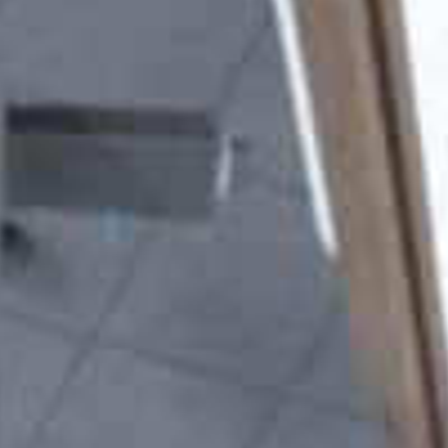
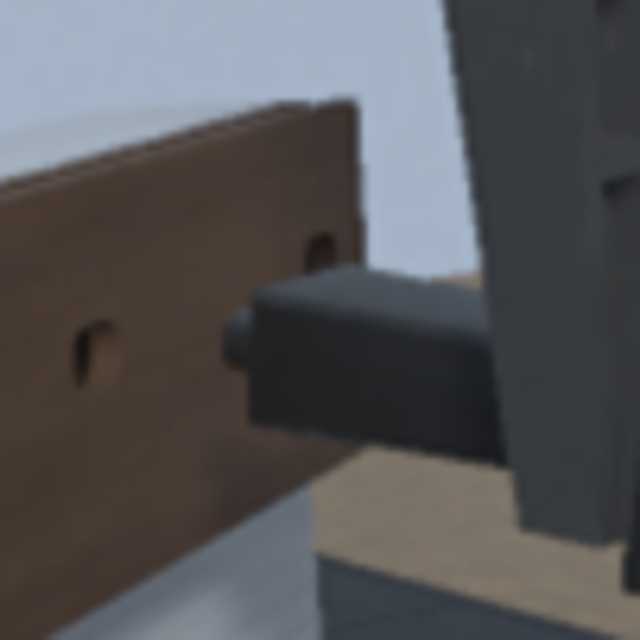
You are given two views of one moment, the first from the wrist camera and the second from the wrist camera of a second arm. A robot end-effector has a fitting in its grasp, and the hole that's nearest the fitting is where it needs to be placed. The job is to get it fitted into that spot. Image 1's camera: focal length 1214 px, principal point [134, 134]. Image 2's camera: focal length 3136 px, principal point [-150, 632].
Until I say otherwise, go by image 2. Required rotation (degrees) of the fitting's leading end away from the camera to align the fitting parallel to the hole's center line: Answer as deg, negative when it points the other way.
-17

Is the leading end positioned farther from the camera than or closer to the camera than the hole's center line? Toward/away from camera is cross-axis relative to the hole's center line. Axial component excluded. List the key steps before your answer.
Image 2: leading end at [253, 336], hole at [96, 358]
Image 1: leading end at [246, 169], hole at [342, 147]
Let g be the gap along the axis, d the offset away from image 2's camera, and s the offset downward in image 2
s ≈ -1.7 mm
In image 2 it looks 13.8 mm out along the axis: 0.92 g + 0.4 d = 13.8
In image 1 it looks -0.8 mm across the axis (down is positive): 0.74 d - 0.67 s = -0.8
Solving: g = 16.1 mm, d = -2.6 mm
Answer: closer

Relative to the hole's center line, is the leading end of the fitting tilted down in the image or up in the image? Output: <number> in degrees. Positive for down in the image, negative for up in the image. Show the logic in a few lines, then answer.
Leading end at [253, 336]
20 mm back along its center line: [442, 370]
If it were straight, that would be at [476, 331]
The difference has a component of 38.5 px down in the image
At about 11.82 px/mm, that's 38.5 / 11.82 = 3.3 mm
Its back end leans asin(3.3 / 20) = 9° that way, so its leading end points up in the image
Answer: -9
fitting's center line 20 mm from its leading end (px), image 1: [122, 161]
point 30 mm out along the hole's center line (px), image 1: [164, 197]
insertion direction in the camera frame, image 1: [0.96, -0.27, 0.01]
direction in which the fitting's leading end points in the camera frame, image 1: [1.00, 0.06, 0.07]
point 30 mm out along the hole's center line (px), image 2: [415, 352]
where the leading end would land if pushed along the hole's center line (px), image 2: [85, 339]
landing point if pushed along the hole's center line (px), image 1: [343, 141]

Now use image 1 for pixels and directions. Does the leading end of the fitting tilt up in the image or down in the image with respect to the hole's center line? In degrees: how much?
19° down

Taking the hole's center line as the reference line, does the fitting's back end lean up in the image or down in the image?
up
